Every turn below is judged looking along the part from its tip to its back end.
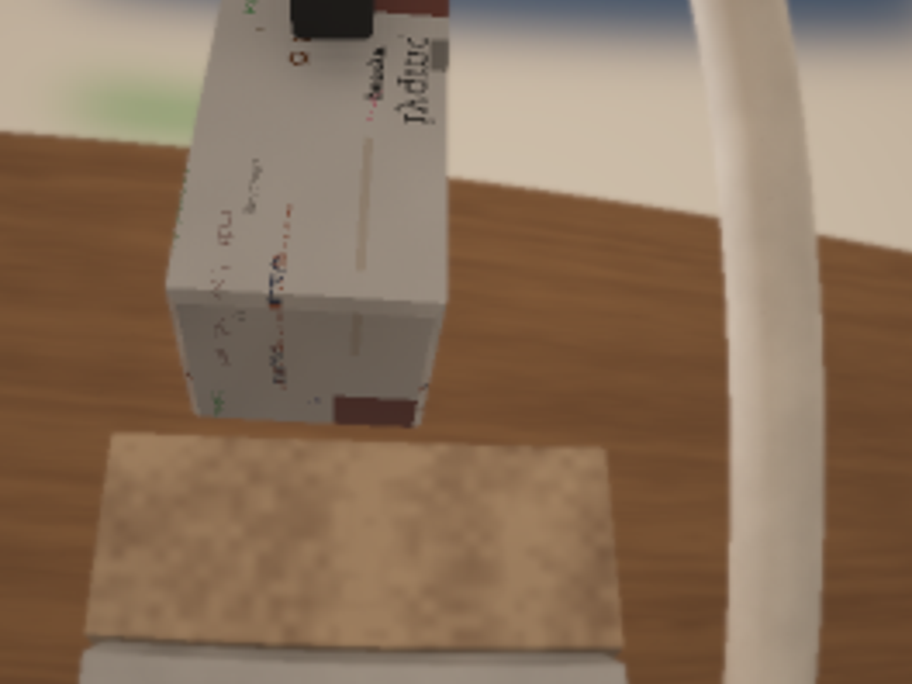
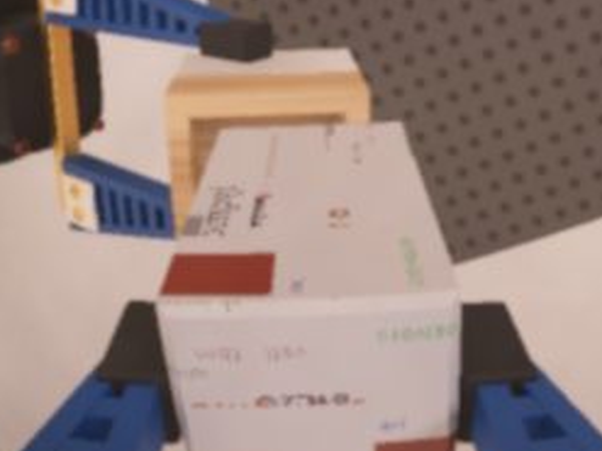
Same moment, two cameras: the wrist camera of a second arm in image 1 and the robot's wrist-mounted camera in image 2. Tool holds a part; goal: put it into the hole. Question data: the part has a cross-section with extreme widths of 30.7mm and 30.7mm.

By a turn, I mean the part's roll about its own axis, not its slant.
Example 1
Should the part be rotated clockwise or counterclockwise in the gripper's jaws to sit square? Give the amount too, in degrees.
3° counterclockwise

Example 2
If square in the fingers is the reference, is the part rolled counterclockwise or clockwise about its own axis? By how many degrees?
3° clockwise
